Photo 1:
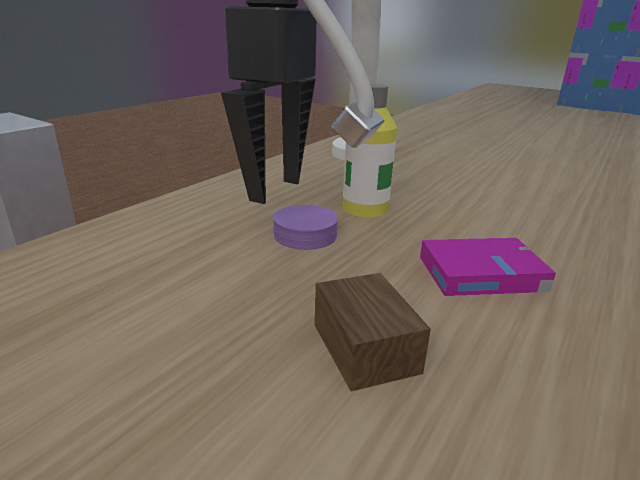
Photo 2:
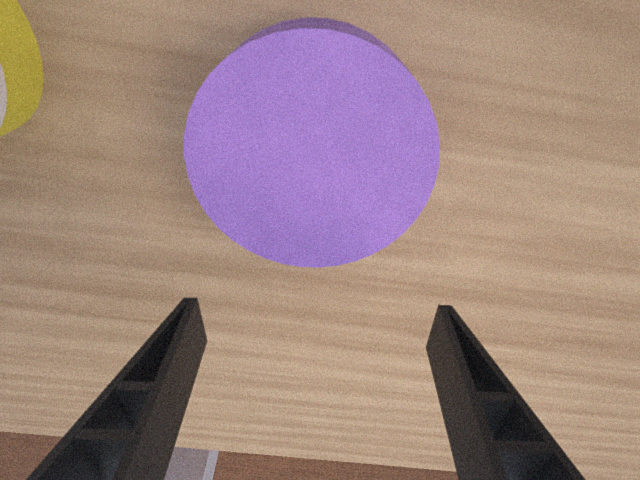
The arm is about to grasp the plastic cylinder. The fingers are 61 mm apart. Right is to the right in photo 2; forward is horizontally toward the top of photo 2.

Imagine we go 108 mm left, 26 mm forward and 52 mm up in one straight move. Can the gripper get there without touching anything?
Yes.
